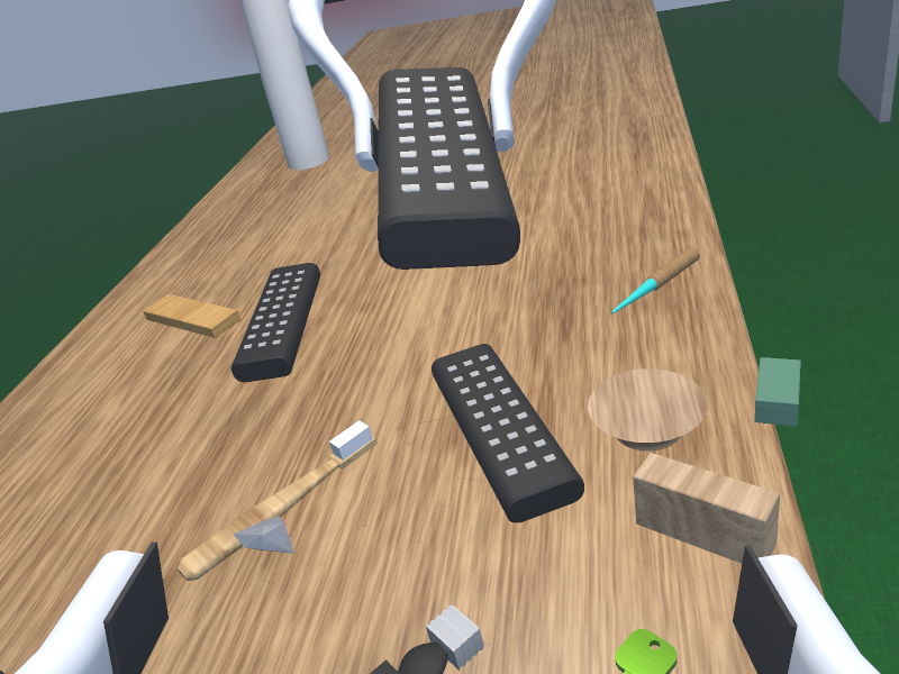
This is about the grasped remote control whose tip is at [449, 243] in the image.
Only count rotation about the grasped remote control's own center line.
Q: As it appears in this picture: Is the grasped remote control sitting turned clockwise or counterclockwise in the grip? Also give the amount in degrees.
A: 9.6° clockwise
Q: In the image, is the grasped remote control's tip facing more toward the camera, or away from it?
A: Toward
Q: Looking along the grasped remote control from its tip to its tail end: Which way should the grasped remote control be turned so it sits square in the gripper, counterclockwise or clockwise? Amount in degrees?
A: 9.6° counterclockwise
